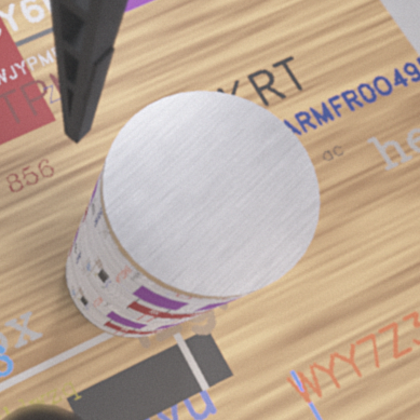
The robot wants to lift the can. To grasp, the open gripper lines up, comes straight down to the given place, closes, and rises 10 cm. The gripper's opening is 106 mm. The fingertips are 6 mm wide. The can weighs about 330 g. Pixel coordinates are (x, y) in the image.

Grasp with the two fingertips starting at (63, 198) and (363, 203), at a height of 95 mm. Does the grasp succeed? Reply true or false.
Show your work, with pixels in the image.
Way in: clear.
The fingers overlap it by 27 mm from their tips.
Width at the pads: 65 mm
Once gripped, the pads press on it about 5° from head-on.
Weight: about 330 g
Center of mass: (159, 242), 6 mm horizontally from the middle of where it's gripped
The pads can hold that.
Answer: true
